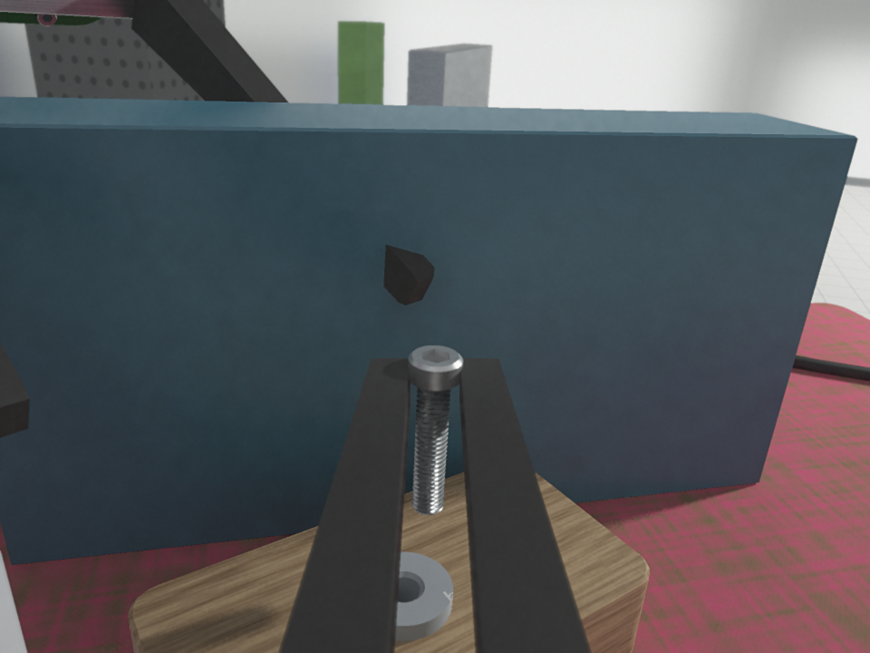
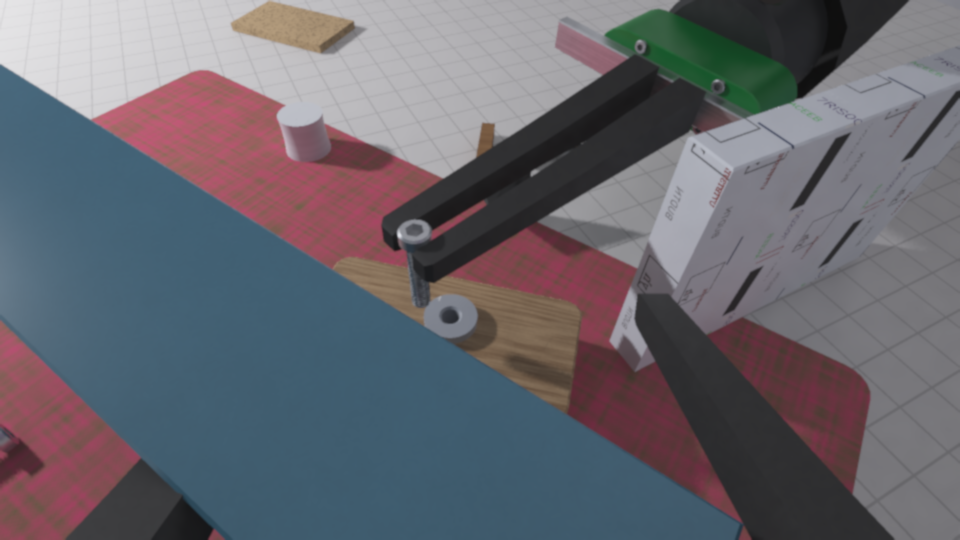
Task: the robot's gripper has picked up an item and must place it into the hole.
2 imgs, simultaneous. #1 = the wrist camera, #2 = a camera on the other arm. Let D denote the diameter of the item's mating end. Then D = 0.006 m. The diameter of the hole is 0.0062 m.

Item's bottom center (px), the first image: (427, 505)
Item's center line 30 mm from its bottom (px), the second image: (414, 234)
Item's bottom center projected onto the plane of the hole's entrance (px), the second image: (423, 322)
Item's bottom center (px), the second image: (421, 301)
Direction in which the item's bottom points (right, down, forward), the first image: [-0.05, 0.91, 0.41]
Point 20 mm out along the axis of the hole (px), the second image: (449, 277)
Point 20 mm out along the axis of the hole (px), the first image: (407, 497)
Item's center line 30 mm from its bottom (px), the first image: (435, 363)

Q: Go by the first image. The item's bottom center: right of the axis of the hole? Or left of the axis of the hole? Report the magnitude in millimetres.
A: Right, 3.7 mm

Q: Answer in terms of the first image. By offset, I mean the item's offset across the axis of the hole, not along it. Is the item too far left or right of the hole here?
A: right
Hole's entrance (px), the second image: (450, 315)
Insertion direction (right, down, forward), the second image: [-0.03, 0.66, 0.75]
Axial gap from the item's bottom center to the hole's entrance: 11.6 mm
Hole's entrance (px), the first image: (403, 586)

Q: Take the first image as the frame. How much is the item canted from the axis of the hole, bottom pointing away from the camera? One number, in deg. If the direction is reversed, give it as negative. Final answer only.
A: 0

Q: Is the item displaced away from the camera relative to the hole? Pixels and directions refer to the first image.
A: Yes

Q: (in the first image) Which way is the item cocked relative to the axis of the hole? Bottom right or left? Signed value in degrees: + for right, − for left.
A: 0
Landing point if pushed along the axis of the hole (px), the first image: (425, 553)
